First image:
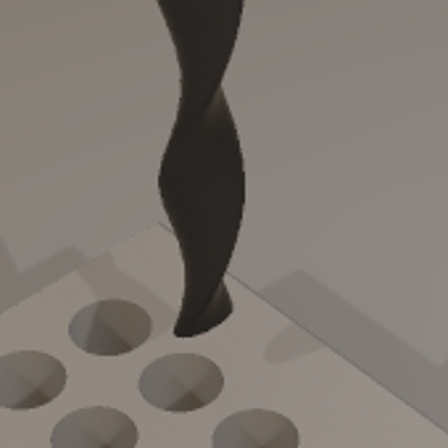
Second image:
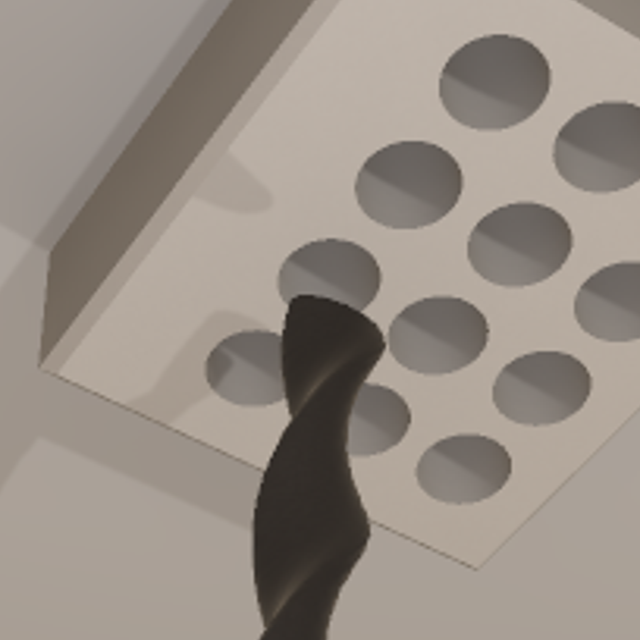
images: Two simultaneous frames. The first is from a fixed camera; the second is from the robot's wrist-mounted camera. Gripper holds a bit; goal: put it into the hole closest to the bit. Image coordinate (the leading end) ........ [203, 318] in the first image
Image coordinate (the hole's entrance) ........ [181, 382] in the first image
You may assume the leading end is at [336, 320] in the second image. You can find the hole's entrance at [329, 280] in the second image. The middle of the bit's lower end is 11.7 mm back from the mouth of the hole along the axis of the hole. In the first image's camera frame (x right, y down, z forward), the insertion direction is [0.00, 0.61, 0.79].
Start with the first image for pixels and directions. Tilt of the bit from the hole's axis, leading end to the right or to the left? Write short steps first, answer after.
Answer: Leading end at [203, 318]
30 mm back along its center line: [200, 102]
If it were straight, that would be at [187, 122]
The difference has a component of 15.3 px to the right
At about 8.61 px/mm, that's 15.3 / 8.61 = 1.8 mm
Its back end leans asin(1.8 / 30) = 3° that way, so its leading end points to the left
Final answer: left
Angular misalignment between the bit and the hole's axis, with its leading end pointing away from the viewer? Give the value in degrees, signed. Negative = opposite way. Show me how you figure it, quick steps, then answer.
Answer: Leading end at [203, 318]
30 mm back along its center line: [200, 102]
If it were straight, that would be at [187, 122]
The difference has a component of 21.2 px away from the viewer
At about 5.29 px/mm, that's 21.2 / 5.29 = 4.0 mm
Its back end leans asin(4.0 / 30) = 8° that way, so its leading end points toward the viewer
Final answer: -8
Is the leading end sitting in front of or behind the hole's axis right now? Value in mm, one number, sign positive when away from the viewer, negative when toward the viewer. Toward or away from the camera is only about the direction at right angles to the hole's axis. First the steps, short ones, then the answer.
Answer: The first image: leading end at [203, 318], hole at [181, 382]
The second image: leading end at [336, 320], hole at [329, 280]
Let g be the gap along the axis, d the offset away from the first image's camera, and s the offset to the right in the first image
s ≈ 3.6 mm
In the first image it looks 7.7 mm out along the axis: 0.73 g + 0.69 d - 0.01 s = 7.7
In the second image it looks 0.3 mm across the axis (right is positive): -0.97 d - 0.23 s = 0.3
Solving: g = 11.7 mm, d = -1.2 mm
Final answer: -1.2
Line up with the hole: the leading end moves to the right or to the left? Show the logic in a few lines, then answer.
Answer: Leading end at [203, 318], hole at [181, 382]
Gap along the axis ≈ 11.7 mm
Pushed straight in, it lands at [209, 385]
Its miss has a component of 27.6 px to the right
Scale that way ≈ 7.59 px/mm
Offset = 27.6 / 7.59 = 3.6 mm
Final answer: left
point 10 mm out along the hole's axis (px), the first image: [175, 325]
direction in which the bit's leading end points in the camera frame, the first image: [-0.05, 0.72, 0.70]
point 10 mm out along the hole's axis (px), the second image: [335, 339]
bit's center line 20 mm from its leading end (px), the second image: [320, 452]
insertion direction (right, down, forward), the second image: [-0.01, -0.57, 0.82]
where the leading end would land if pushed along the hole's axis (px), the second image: [328, 252]
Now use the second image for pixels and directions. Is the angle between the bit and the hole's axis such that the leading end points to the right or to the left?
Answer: right
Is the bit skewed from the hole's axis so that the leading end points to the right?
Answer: yes
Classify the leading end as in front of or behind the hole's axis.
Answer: in front
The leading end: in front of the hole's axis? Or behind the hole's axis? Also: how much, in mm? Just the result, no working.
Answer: in front, 3.8 mm
